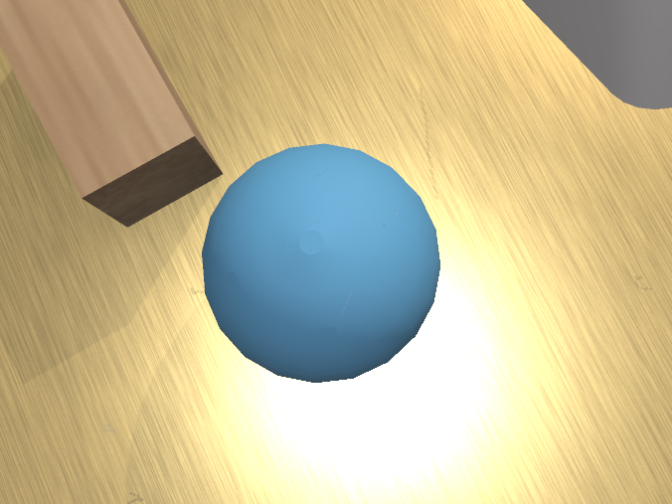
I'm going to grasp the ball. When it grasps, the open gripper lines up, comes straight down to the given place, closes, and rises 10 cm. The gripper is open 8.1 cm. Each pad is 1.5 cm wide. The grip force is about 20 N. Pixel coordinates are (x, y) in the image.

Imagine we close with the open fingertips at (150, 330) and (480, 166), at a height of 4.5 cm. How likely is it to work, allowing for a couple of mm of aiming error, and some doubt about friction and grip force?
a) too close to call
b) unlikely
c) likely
a
